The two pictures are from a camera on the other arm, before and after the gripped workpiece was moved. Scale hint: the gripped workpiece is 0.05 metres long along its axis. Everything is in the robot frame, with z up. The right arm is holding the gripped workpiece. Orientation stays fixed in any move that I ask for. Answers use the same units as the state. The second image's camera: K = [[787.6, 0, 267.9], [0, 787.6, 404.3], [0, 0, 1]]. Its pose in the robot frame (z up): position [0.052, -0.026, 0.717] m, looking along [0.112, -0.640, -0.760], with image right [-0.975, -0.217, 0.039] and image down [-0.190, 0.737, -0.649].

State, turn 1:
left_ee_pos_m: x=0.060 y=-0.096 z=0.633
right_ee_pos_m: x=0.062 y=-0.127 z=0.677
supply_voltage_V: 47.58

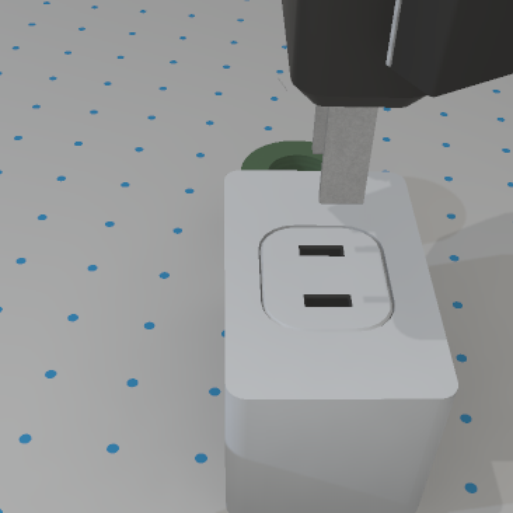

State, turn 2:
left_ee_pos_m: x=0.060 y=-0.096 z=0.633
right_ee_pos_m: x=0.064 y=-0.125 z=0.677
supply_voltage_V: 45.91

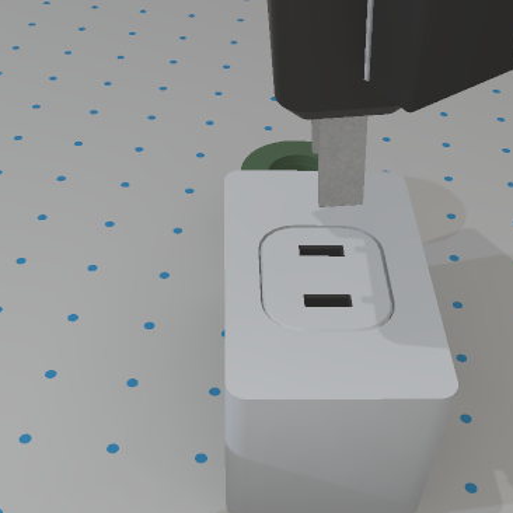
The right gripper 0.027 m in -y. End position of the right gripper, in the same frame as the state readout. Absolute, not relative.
x=0.064 y=-0.152 z=0.677
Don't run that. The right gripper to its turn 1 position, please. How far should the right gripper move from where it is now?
x=-0.002 y=-0.002 z=0.000
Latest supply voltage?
45.91 V
